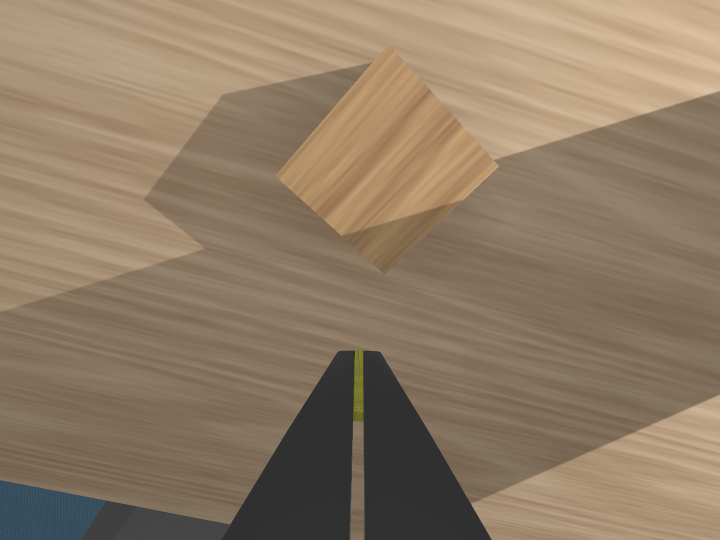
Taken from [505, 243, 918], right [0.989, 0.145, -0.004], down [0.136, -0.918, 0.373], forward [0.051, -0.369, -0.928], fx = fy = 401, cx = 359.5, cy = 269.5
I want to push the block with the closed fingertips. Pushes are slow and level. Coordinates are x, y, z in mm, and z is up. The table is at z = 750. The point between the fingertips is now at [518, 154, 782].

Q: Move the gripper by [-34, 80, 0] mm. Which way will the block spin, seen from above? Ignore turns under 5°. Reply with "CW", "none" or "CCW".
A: CW

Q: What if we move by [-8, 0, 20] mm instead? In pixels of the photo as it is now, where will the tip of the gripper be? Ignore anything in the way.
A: [336, 384]
